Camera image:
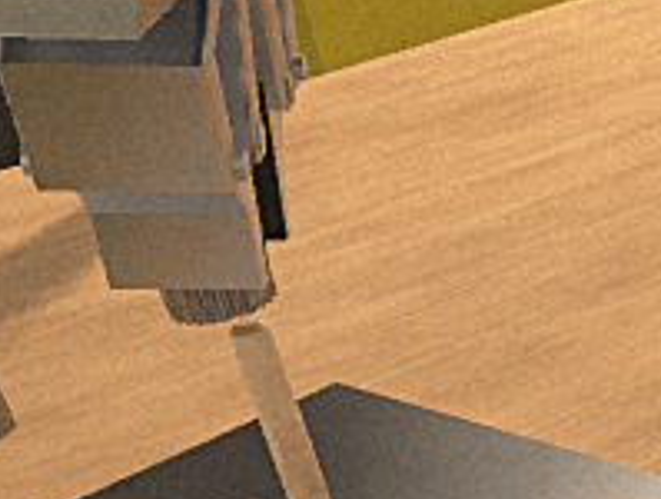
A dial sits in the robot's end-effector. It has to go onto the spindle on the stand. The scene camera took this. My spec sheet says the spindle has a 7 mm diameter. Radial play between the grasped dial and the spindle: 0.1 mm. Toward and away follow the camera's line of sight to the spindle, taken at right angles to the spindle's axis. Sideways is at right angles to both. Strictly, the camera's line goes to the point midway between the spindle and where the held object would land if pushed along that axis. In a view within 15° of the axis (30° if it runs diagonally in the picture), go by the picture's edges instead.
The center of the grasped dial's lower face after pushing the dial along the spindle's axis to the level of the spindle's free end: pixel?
[232, 326]

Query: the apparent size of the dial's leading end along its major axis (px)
102

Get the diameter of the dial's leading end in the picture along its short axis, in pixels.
34

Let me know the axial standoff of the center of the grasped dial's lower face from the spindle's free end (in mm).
4

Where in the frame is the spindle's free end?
[246, 321]

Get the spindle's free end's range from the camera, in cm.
34.5 cm

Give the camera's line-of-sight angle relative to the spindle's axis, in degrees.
73.0
